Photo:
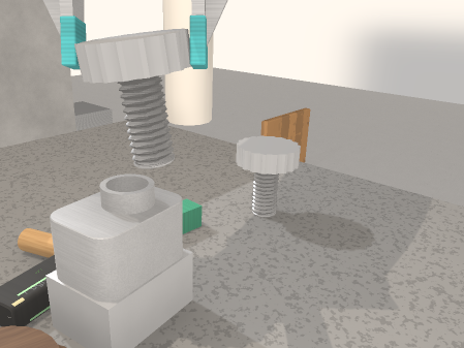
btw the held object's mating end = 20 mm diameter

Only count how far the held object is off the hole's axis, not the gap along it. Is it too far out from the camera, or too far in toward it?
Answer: Too far in toward the camera, 5.9 mm.
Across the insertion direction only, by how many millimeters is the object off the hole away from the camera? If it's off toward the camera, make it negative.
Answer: -5.9 mm
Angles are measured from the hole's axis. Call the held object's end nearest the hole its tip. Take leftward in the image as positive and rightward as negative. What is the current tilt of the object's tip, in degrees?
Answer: -8°
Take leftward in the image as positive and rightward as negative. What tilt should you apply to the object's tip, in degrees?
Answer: 8°
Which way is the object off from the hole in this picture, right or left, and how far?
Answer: Right, 13.3 mm
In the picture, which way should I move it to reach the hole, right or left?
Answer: left
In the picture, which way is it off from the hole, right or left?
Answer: right
